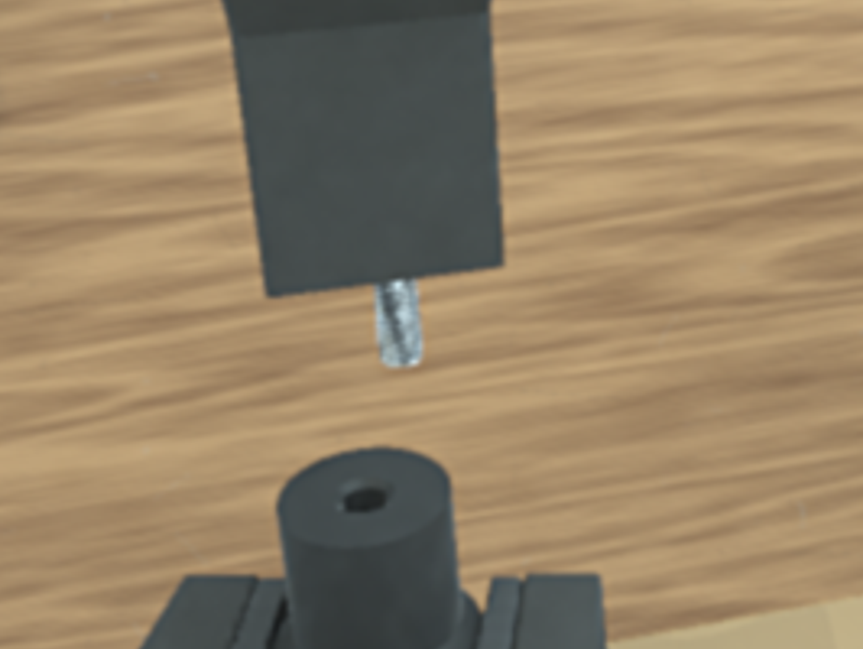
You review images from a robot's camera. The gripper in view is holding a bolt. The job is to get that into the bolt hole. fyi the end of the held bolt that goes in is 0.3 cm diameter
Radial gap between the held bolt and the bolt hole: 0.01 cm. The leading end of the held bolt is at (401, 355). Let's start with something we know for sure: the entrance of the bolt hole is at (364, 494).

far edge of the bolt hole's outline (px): (363, 481)
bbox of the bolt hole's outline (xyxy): [340, 481, 388, 508]
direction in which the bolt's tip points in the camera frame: [-0.02, 0.87, 0.49]
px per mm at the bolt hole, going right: 14.7

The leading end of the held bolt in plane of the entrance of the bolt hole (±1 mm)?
no
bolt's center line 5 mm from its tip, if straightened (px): (395, 292)
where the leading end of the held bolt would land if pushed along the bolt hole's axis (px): (412, 465)

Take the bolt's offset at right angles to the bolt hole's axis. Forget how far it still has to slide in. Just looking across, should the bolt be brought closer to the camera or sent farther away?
closer

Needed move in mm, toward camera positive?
3 mm

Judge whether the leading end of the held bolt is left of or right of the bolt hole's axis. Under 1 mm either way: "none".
right

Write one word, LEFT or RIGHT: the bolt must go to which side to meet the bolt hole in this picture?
LEFT
